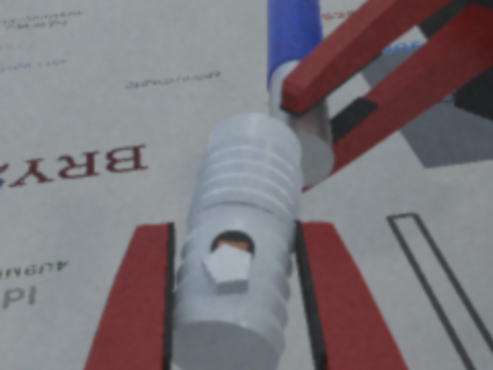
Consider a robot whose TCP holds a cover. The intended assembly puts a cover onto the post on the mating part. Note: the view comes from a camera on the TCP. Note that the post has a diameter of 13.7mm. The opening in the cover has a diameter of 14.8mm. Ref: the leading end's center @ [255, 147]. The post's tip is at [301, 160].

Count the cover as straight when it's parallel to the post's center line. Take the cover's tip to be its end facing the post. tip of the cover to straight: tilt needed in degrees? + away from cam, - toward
+8°

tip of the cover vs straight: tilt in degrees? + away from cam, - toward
-8°

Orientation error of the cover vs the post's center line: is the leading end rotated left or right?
Right

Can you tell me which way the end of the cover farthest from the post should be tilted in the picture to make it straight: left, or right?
Right

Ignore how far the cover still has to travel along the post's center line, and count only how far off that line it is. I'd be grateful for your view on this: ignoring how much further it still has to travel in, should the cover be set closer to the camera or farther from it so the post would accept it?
farther

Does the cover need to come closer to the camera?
No.

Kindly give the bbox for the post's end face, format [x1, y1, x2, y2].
[269, 133, 333, 186]

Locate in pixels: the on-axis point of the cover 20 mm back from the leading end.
[243, 221]

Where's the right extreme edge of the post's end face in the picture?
[333, 160]

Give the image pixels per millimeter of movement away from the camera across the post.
3.9

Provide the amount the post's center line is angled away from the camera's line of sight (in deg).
36

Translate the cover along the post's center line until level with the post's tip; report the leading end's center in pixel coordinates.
[255, 136]

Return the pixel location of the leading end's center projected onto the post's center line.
[302, 171]
